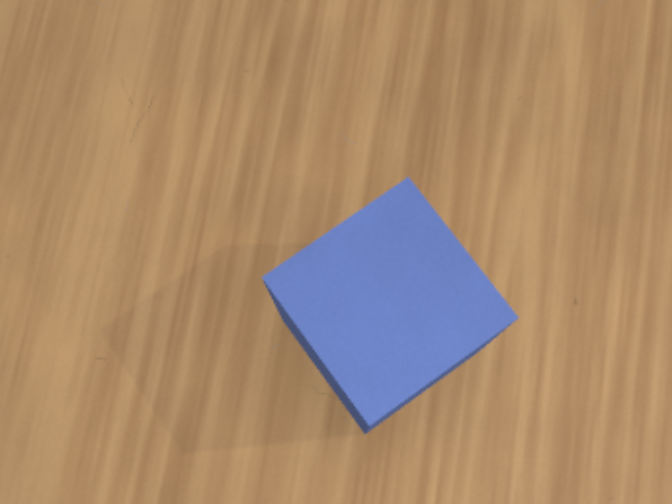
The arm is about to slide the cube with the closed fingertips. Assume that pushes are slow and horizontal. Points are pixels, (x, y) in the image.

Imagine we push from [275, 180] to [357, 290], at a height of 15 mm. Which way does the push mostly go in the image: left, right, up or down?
down

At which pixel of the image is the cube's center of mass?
[384, 318]

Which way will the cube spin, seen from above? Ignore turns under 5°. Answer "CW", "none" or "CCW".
none
